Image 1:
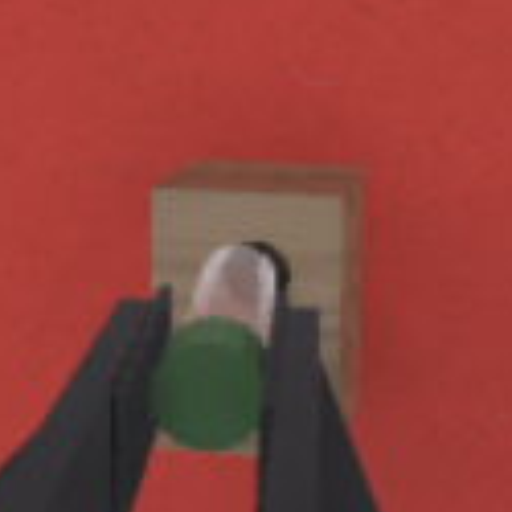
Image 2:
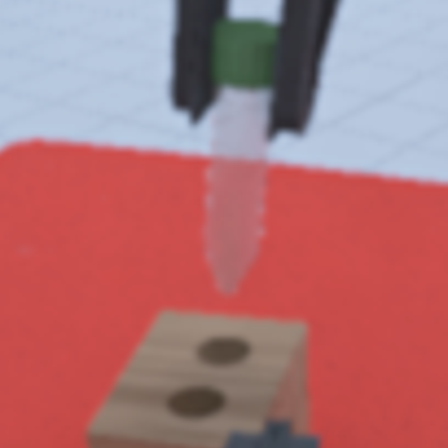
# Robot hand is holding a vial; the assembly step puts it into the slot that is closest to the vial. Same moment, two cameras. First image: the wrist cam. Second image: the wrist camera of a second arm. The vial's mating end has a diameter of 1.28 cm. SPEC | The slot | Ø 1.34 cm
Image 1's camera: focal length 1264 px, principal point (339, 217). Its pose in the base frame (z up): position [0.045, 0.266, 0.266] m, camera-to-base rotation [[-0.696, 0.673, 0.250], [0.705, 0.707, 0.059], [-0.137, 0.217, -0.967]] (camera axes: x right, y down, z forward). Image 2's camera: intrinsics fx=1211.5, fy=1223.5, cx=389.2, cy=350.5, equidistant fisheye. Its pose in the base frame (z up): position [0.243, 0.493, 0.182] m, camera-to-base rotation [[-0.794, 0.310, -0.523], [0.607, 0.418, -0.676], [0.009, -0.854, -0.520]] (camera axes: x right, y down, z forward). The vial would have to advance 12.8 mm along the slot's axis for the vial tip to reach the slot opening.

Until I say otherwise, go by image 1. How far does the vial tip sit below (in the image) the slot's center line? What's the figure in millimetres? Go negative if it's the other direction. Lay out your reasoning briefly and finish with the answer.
Tip at (243, 261), slot at (256, 274)
Gap along the axis ≈ 12.8 mm
Pushed straight in, it lands at (257, 245)
Its miss has a component of 29.1 px up in the image
Scale that way ≈ 5.0 px/mm
Offset = 29.1 / 5.0 = 5.8 mm
Final answer: -5.8

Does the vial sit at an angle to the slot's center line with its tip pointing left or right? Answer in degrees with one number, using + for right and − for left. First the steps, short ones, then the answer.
Tip at (243, 261)
50 mm back along its center line: (218, 358)
If it were straight, that would be at (170, 348)
The difference has a component of 46.8 px right
At about 6.73 px/mm, that's 46.8 / 6.73 = 7.0 mm
Its tail end leans asin(7.0 / 50) = 8° that way, so its tip points left
Final answer: -8

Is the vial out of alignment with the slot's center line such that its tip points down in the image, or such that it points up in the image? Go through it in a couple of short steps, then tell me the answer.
Tip at (243, 261)
50 mm back along its center line: (218, 358)
If it were straight, that would be at (170, 348)
The difference has a component of 9.7 px down in the image
At about 6.57 px/mm, that's 9.7 / 6.57 = 1.5 mm
Its tail end leans asin(1.5 / 50) = 2° that way, so its tip points up in the image
Final answer: Up
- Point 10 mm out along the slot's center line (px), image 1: (245, 288)
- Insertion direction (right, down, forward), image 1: [0.14, -0.22, 0.97]
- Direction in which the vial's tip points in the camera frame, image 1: [0.00, -0.25, 0.97]
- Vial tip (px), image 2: (227, 291)
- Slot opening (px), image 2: (223, 350)
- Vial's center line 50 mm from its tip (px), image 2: (245, 93)
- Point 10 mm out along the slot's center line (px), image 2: (220, 313)
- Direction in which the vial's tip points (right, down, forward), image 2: [-0.14, 0.82, 0.56]
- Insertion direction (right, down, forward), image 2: [-0.01, 0.85, 0.52]
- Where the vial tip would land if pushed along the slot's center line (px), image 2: (230, 338)

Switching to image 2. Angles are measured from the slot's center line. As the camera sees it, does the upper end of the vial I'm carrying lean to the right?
Yes

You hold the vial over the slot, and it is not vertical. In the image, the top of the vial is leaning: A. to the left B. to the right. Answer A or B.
B
